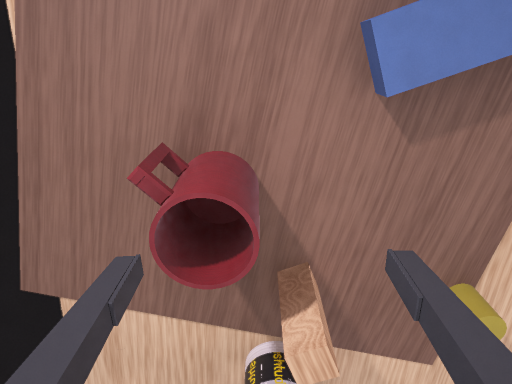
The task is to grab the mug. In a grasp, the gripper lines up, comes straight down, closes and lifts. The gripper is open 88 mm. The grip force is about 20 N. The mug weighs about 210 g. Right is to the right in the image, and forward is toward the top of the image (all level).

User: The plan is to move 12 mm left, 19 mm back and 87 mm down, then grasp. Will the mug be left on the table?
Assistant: Yes.

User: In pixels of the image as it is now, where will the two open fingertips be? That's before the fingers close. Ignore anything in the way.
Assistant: (169, 211) and (314, 208)

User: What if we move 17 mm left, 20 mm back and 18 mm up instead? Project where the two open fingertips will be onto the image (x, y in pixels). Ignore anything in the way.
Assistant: (82, 344) and (343, 340)

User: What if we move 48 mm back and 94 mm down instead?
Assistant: (194, 245) and (328, 242)

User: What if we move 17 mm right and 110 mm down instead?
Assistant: (219, 169) and (355, 165)

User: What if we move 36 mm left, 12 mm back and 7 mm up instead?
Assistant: (40, 303) and (287, 298)

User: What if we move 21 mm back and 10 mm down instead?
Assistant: (155, 294) and (371, 290)

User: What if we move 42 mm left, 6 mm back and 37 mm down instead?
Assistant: (78, 231) and (266, 227)

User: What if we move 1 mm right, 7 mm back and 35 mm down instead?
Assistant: (168, 234) and (360, 230)

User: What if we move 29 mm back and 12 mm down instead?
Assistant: (159, 305) and (367, 301)
